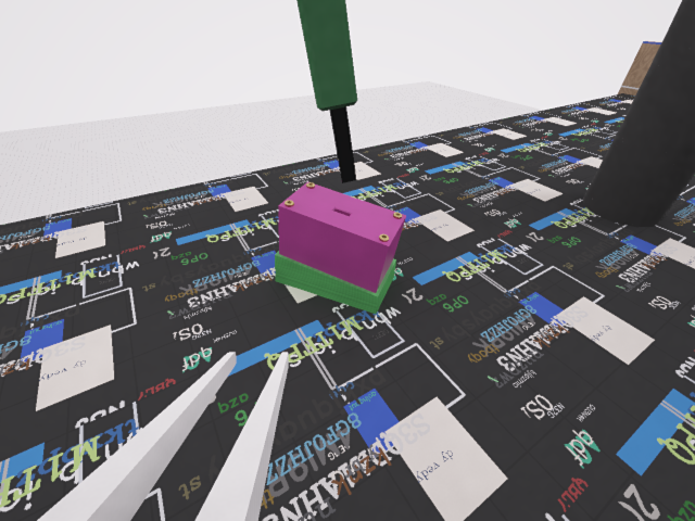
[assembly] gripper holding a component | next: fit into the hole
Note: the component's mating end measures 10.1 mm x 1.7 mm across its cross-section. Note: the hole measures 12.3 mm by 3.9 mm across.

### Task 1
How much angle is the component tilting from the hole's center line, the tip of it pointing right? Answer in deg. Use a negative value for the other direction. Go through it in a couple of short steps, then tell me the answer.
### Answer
Tip at [349, 181]
50 mm back along its center line: [336, 98]
If it were straight, that would be at [361, 100]
The difference has a component of 25.2 px left
At about 1.77 px/mm, that's 25.2 / 1.77 = 14.2 mm
Its rear end leans asin(14.2 / 50) = 16° that way, so its tip points right
So: 16
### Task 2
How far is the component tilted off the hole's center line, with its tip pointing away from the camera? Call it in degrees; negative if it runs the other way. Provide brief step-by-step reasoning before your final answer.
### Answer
If it were straight, the component would be seen about 62° from end-on
It's seen about 69° from end-on
Its rear end leans 69 - 62 = 7° farther from the camera, so its tip points closer to the camera
So: -7
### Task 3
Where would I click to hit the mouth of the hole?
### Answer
[342, 211]
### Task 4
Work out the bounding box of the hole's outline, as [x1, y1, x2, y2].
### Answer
[333, 207, 351, 215]
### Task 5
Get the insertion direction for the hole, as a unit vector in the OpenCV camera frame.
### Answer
[-0.13, 0.74, 0.66]
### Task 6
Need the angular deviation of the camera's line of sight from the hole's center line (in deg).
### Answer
57
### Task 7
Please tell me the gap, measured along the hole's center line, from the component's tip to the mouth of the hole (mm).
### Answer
25.0
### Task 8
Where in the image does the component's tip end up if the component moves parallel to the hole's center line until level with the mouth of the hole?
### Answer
[344, 213]
